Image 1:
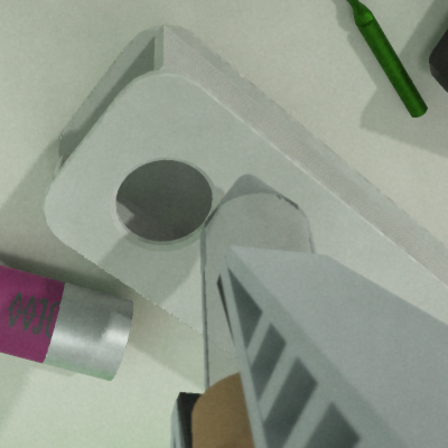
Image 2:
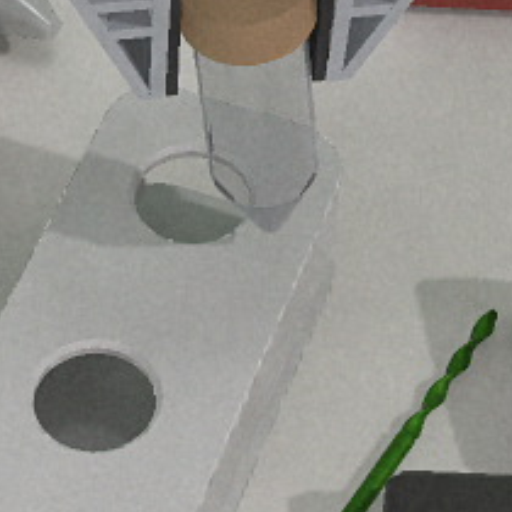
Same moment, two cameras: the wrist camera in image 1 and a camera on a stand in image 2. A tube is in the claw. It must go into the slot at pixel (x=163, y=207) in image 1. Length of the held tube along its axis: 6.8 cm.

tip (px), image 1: (246, 184)
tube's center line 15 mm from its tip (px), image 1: (252, 230)
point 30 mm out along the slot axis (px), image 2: (193, 88)
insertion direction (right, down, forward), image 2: [0.00, 0.68, 0.73]
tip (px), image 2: (270, 222)
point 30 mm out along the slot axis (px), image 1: (163, 287)
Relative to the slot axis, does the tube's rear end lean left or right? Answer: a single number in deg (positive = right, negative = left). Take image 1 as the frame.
-1
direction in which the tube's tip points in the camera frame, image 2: [0.10, 0.67, 0.74]
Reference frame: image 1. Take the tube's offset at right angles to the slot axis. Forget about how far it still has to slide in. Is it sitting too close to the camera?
Yes
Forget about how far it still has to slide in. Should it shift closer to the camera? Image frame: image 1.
No
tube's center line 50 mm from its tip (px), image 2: (250, 43)
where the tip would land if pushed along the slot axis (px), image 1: (243, 167)
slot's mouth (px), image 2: (192, 193)
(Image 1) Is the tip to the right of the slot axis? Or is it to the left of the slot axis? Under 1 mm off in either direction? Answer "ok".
right
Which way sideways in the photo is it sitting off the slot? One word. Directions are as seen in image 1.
right
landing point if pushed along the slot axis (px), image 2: (269, 247)
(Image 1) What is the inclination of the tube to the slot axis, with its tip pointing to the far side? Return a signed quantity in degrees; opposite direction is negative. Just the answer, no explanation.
-5
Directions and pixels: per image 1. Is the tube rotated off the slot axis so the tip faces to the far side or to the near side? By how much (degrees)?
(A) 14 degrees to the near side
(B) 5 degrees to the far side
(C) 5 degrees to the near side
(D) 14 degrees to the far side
C
